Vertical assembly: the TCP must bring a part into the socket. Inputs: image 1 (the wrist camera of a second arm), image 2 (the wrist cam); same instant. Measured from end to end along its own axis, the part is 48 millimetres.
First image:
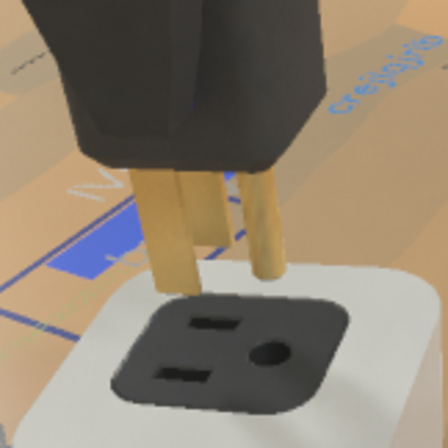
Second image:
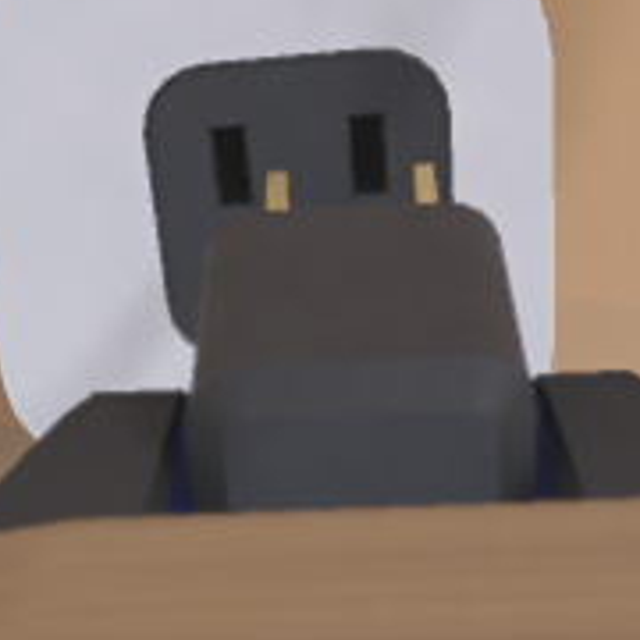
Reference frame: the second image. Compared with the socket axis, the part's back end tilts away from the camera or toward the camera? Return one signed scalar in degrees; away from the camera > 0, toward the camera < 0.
0

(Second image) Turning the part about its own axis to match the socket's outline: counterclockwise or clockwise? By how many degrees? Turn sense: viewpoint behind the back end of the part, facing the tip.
Counterclockwise, 2°

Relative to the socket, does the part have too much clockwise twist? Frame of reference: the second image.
Yes.

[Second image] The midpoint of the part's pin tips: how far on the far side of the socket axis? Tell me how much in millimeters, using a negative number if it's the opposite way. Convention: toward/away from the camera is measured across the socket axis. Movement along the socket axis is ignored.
-0.3

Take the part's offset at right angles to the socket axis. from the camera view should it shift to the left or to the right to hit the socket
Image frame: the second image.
to the left

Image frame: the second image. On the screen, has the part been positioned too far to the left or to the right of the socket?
It has been positioned too far to the right.
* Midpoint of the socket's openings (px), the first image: [231, 349]
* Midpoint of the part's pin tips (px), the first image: [230, 271]
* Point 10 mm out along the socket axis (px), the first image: [219, 287]
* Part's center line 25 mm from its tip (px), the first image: [198, 87]
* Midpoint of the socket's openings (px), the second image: [303, 213]
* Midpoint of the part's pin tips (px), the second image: [353, 253]
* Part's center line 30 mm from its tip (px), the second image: [359, 425]
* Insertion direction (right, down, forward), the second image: [0.04, -0.56, 0.83]
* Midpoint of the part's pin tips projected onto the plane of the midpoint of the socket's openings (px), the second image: [351, 209]
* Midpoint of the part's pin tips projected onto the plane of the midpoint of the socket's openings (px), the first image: [241, 331]

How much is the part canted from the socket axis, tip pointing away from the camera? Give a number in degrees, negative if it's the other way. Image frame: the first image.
0

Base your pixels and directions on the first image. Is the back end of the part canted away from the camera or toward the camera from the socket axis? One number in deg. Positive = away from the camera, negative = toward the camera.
0

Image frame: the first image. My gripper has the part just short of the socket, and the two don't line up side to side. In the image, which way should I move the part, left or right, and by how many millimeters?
Left, 1.9 mm

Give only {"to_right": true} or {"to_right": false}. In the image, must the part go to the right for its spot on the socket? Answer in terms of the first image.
{"to_right": false}
